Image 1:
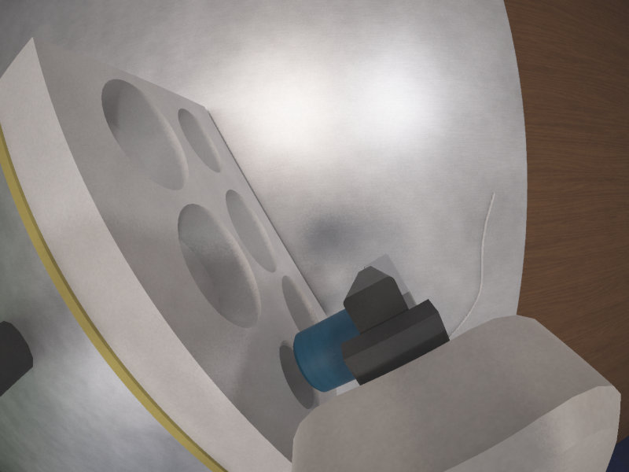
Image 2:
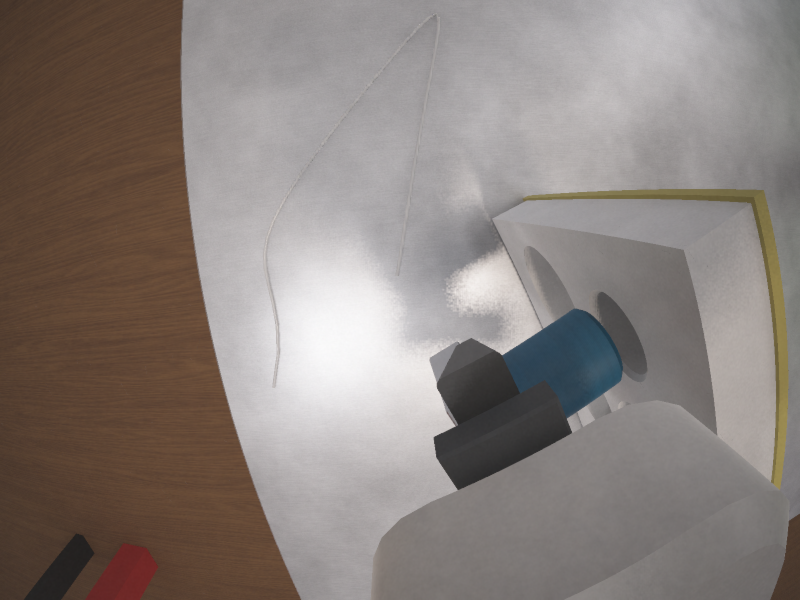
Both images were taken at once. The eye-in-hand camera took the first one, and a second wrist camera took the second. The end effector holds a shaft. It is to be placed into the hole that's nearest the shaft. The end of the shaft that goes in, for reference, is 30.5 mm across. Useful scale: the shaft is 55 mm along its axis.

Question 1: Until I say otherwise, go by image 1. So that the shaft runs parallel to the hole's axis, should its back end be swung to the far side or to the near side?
Far side
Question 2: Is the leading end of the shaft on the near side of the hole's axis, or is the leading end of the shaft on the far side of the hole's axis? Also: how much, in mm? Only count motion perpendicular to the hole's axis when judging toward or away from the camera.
3 mm to the far side
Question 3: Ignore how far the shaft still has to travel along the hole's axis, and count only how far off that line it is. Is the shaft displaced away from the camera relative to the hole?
Yes
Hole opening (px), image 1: (300, 375)
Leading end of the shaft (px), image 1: (309, 363)
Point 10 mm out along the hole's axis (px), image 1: (320, 367)
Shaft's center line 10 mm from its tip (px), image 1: (328, 354)
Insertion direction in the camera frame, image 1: [-0.88, 0.47, 0.11]
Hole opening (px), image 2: (616, 336)
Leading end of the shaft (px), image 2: (600, 342)
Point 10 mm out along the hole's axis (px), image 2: (593, 351)
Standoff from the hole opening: 5 mm
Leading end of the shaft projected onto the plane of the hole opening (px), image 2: (611, 335)
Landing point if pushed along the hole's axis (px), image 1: (299, 367)
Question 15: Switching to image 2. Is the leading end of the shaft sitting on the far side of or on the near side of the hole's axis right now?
Far side
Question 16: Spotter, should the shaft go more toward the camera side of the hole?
Yes
